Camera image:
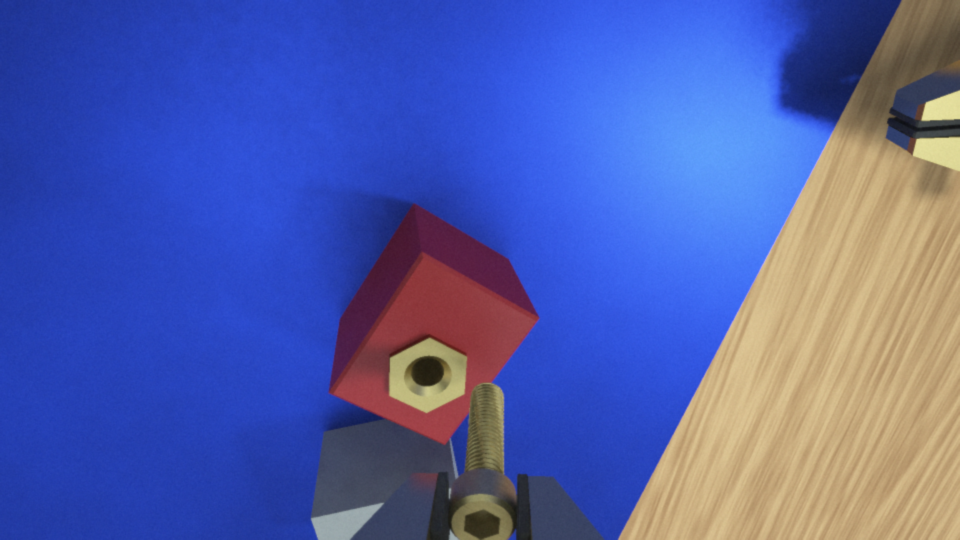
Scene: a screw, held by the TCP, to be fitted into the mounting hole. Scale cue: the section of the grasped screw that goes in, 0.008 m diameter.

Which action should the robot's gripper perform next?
Tilt the screw's rear end 10 deg right, pivoting on its tip. Move the screw 13 mm left and 3 mm to the near side. Then push it straight in.
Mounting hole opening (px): (428, 376)
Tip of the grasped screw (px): (487, 395)
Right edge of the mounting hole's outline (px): (444, 372)
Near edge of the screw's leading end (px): (484, 381)
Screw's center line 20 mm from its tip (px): (485, 451)
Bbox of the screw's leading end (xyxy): [471, 381, 503, 408]
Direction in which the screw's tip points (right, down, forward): [0.04, -0.38, 0.92]
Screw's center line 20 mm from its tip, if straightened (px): (502, 450)
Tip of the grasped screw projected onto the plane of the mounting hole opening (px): (481, 374)
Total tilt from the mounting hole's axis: 10 deg
